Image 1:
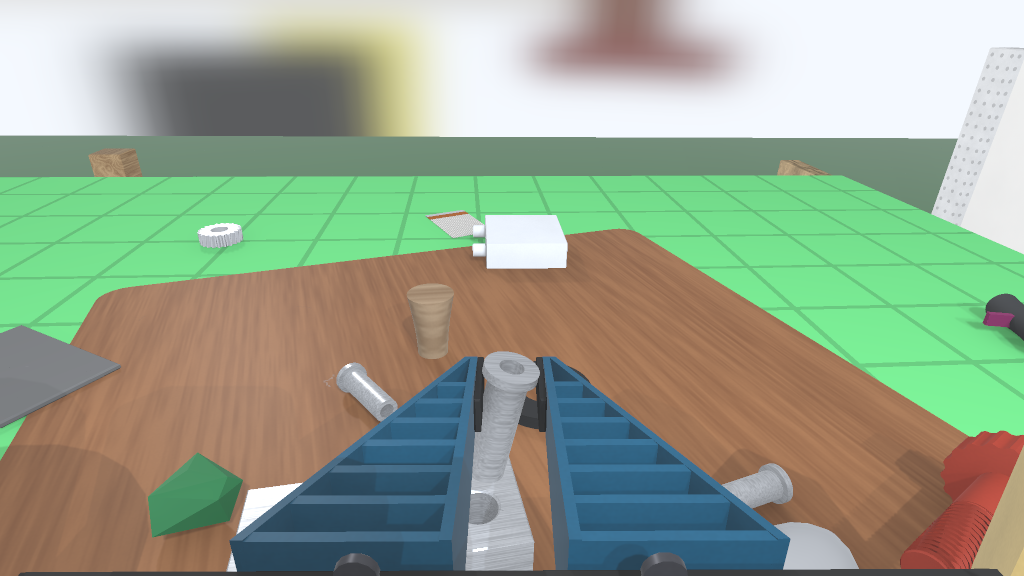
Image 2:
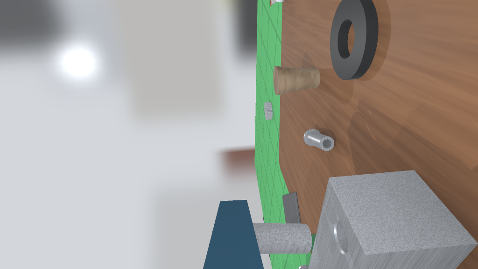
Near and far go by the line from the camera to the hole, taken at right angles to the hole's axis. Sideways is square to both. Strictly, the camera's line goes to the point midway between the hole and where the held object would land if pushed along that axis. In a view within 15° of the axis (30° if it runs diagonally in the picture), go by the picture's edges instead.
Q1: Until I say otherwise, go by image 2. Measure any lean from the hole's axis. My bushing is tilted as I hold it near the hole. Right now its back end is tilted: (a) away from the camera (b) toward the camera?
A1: b
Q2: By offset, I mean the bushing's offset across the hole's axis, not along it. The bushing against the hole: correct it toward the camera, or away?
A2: away
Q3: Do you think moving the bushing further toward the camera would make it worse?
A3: Yes
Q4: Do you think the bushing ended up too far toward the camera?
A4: Yes
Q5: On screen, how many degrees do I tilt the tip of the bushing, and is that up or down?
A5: 5°, up
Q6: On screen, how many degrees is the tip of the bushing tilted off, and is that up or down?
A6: 5°, down
